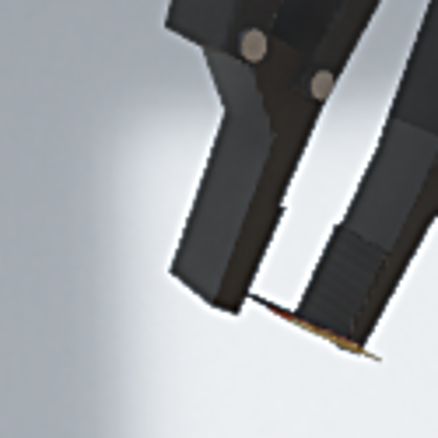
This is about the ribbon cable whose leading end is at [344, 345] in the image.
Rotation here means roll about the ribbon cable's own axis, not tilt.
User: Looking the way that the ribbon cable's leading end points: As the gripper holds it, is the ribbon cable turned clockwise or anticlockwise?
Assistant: anticlockwise
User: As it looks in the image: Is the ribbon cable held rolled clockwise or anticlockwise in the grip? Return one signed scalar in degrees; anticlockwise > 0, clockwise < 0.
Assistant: -4
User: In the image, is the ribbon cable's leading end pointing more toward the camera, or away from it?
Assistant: toward
